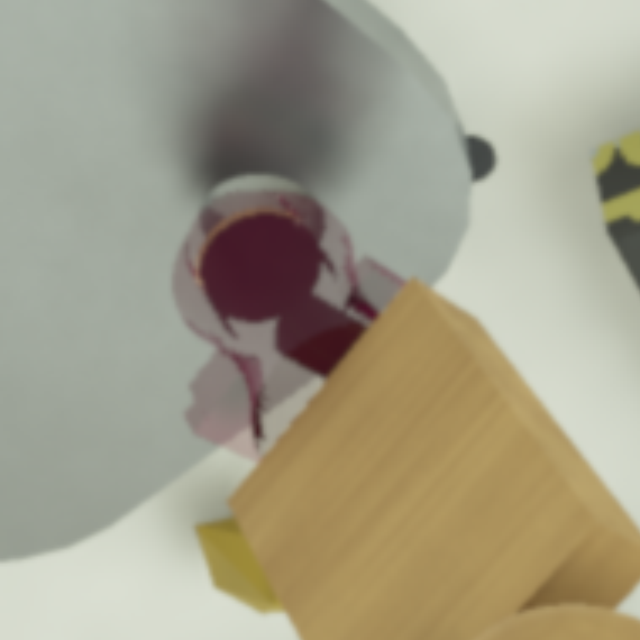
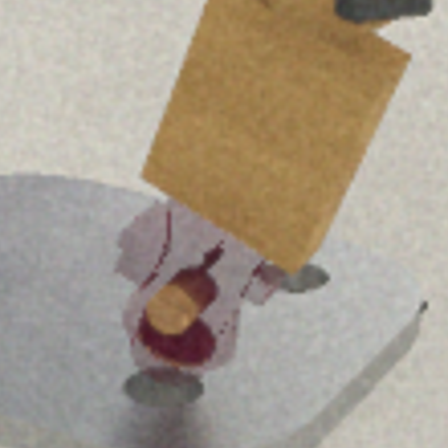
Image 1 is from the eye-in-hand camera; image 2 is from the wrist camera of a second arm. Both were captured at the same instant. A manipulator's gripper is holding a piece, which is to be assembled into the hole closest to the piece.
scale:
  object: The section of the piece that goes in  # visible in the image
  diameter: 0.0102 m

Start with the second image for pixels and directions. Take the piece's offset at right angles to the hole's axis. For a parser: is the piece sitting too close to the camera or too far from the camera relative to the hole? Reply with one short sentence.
It is too far from the camera.
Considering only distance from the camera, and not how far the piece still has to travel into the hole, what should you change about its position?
Move it closer to the camera
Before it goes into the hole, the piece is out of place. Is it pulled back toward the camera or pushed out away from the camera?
Pushed out
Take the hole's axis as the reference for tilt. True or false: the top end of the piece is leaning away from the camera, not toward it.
False
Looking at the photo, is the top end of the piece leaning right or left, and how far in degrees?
Right, 17°
